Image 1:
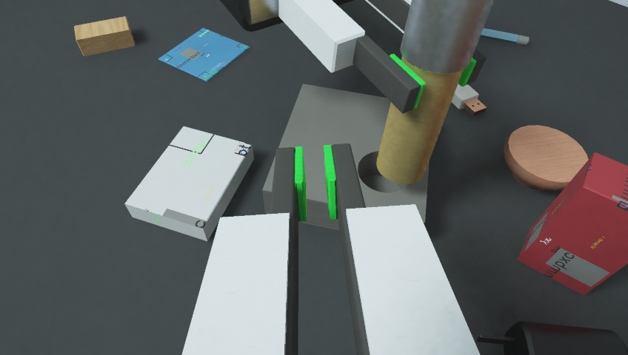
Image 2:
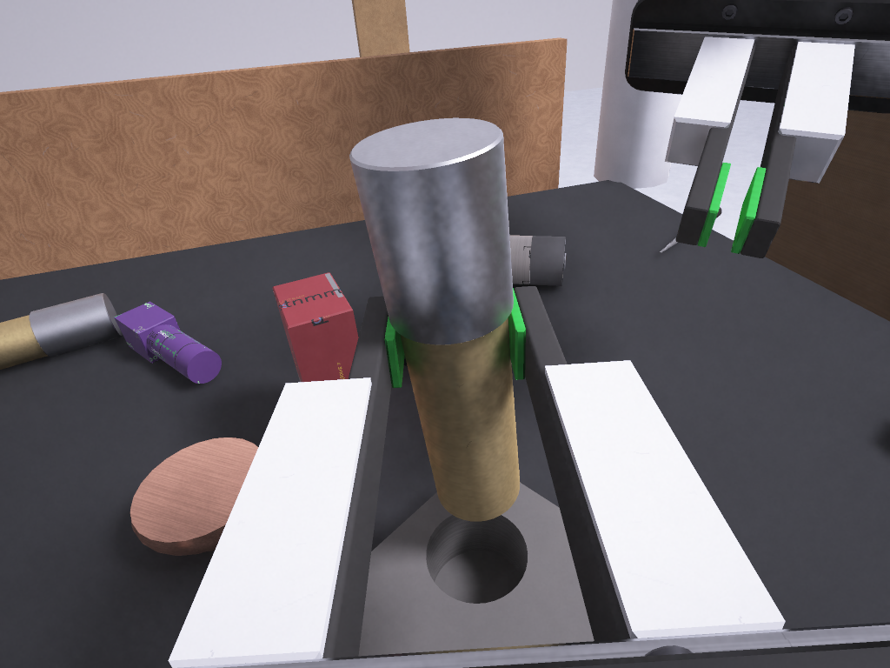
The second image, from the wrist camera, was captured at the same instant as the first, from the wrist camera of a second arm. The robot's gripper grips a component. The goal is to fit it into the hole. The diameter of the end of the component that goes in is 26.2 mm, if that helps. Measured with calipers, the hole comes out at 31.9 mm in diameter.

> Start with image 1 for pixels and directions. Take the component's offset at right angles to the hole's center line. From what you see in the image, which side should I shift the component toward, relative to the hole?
The left
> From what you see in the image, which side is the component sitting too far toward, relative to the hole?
The right
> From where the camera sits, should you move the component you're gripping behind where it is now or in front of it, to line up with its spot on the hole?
Behind
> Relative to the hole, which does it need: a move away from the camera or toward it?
away
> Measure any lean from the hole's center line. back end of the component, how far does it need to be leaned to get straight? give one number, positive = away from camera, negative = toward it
-5°
